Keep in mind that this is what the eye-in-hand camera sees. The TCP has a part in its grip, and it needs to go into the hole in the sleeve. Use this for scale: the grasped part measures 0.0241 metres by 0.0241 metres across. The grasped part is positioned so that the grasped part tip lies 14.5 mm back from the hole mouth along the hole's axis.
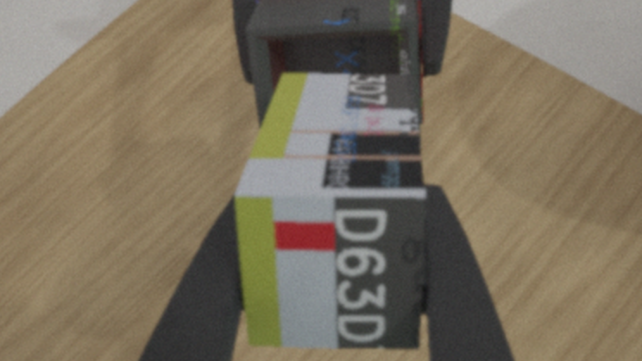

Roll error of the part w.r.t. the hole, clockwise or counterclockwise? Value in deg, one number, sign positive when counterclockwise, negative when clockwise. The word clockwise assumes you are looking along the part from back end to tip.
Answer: -4
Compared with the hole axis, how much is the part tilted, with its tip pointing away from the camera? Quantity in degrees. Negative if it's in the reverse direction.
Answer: 7
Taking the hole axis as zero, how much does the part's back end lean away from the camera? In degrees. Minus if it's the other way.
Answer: -7
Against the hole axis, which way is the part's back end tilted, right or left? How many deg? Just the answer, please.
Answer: 1° left
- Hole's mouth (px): (336, 101)
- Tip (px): (347, 134)
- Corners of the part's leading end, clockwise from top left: (282, 73), (412, 74), (409, 191), (287, 190)
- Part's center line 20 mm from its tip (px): (342, 179)
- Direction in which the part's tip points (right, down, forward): [0.00, -0.34, 0.94]
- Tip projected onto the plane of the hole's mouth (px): (350, 100)
